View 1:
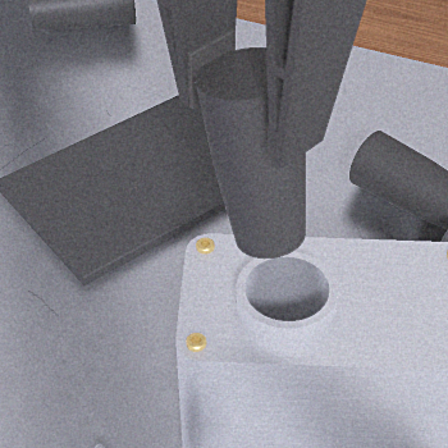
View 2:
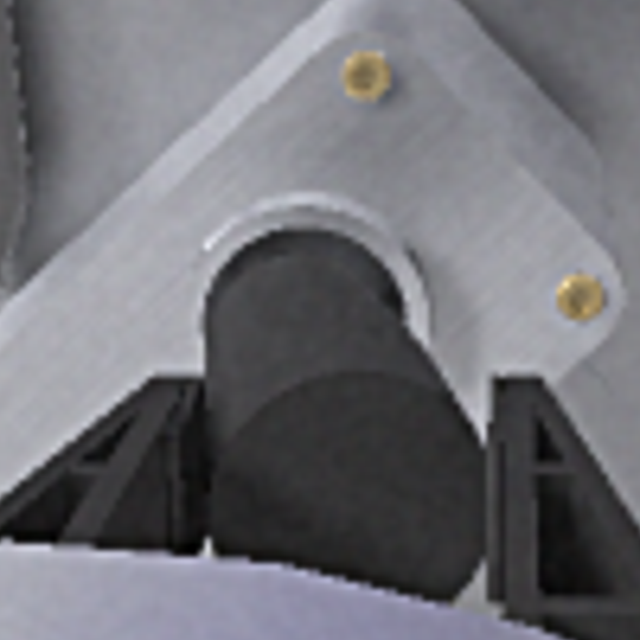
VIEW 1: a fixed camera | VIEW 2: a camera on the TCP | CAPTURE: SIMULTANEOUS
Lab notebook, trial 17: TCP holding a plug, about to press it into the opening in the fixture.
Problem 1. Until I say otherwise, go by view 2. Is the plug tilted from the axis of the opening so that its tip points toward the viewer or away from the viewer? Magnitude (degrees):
4° away

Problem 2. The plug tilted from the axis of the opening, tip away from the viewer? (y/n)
yes

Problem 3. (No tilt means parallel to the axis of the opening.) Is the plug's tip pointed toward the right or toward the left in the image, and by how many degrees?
Toward the left, 10°

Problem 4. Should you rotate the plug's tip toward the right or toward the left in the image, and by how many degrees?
Toward the right, 10°

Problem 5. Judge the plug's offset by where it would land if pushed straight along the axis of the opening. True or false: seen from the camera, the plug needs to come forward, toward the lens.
False

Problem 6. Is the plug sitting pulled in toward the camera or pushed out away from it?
Pulled in toward the camera, 6.0 mm.
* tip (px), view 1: x=270, y=235
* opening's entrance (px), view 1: x=287, y=288
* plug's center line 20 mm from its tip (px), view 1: x=261, y=169
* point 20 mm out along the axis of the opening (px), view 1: x=290, y=236
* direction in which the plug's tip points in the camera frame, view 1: [0.12, 0.78, 0.61]
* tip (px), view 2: x=297, y=340
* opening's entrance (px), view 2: x=305, y=326
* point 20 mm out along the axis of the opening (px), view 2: x=287, y=385
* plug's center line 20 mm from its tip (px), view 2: x=319, y=404
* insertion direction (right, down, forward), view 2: [0.00, -0.24, 0.97]
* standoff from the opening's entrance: 23.3 mm
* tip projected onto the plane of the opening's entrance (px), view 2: x=317, y=275
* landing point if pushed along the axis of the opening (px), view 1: x=267, y=296

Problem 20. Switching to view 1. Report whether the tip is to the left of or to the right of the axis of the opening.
left

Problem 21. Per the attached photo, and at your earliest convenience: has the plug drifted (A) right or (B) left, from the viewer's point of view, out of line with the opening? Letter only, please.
B
